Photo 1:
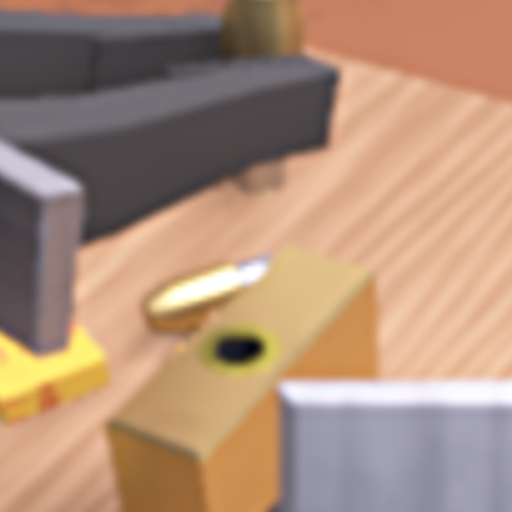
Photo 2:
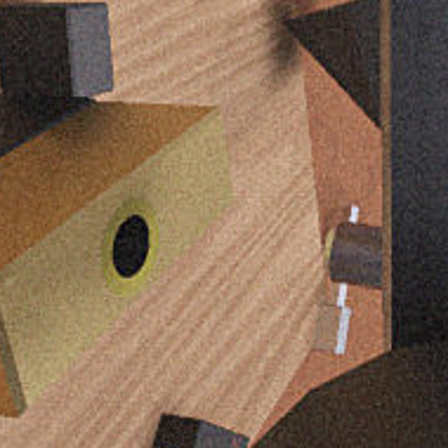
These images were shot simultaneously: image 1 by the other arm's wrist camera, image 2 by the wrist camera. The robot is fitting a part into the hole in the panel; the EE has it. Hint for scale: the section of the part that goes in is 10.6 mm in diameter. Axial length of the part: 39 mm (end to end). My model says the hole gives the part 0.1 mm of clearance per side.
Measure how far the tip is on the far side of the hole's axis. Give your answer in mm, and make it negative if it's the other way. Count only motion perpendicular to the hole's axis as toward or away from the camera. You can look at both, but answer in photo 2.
8

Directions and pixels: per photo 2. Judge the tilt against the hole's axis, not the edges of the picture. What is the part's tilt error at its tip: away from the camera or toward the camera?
The tip is off by 5° toward the camera.

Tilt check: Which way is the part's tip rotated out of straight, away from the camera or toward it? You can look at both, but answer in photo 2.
The tip is rotated 5° toward the camera.

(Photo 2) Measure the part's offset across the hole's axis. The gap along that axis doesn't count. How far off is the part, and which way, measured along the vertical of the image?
3 mm toward the top

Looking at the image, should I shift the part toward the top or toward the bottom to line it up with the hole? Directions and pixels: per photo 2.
Shift it toward the bottom of the image.
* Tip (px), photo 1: [257, 185]
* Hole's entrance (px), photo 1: [239, 349]
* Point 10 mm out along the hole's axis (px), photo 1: [234, 308]
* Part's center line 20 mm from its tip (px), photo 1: [260, 86]
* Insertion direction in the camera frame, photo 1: [0.03, 0.67, 0.74]
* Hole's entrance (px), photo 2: [131, 246]
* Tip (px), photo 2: [330, 250]
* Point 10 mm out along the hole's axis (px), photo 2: [183, 251]
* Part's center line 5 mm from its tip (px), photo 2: [358, 254]
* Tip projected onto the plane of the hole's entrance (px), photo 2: [159, 234]
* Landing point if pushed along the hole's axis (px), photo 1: [270, 330]
